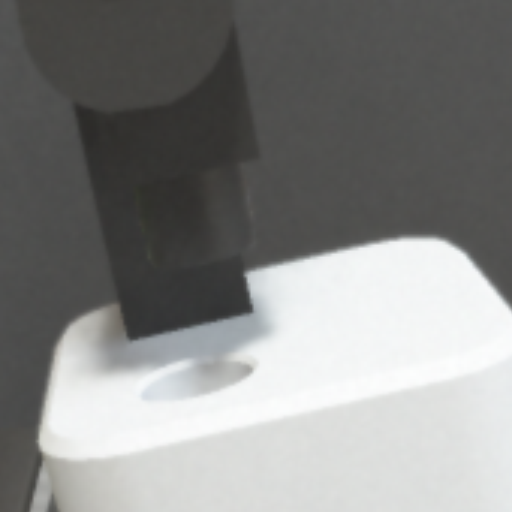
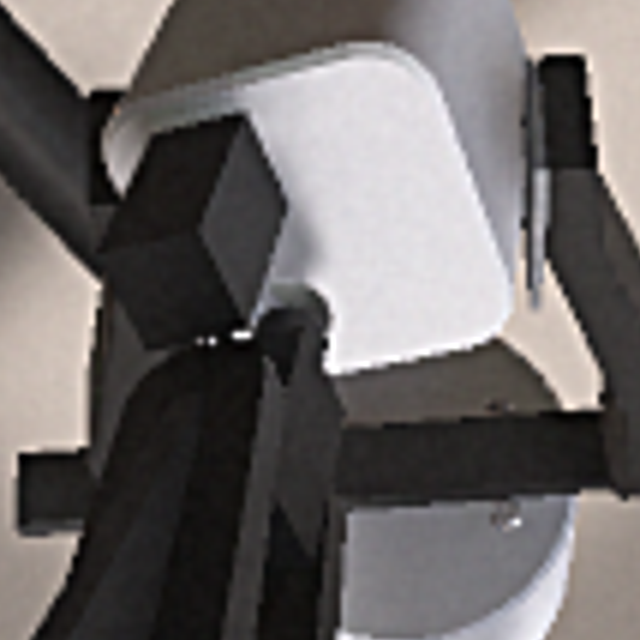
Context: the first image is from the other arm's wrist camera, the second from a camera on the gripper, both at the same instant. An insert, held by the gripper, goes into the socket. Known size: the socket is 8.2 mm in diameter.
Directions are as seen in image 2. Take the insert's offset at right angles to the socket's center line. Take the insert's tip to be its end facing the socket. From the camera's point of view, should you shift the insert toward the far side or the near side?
The far side

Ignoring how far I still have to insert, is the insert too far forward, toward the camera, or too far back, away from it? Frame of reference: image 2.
It's too far forward.
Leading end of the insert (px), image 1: (203, 251)
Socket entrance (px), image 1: (195, 376)
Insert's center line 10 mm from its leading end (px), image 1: (174, 112)
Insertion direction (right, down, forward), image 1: [0.14, 0.91, 0.39]
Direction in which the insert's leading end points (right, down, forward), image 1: [0.14, 0.91, 0.39]
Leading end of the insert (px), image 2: (289, 337)
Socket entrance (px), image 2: (290, 314)
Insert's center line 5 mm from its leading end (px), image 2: (280, 369)
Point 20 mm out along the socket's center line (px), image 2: (253, 442)
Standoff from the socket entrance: 7.9 mm
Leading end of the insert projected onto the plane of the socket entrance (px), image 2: (303, 289)
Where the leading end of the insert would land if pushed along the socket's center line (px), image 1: (227, 358)

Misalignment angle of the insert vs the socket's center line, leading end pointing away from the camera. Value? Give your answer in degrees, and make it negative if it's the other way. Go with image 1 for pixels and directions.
0
